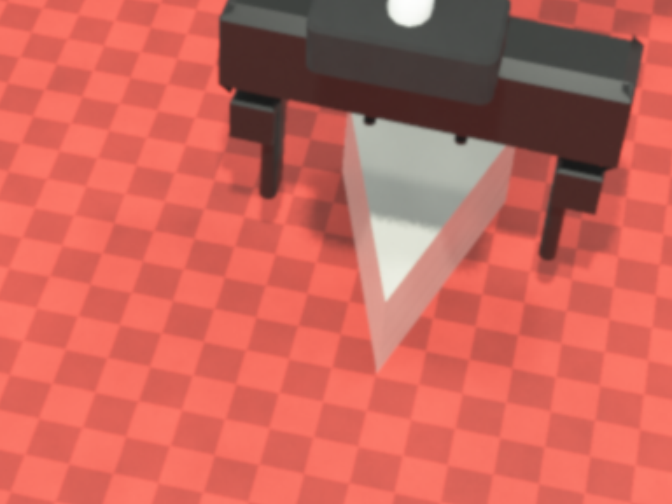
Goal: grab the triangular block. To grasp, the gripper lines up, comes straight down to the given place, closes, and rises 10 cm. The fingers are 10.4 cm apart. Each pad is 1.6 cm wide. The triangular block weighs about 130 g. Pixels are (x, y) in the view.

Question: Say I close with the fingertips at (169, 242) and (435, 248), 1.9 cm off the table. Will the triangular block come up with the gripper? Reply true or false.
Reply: false
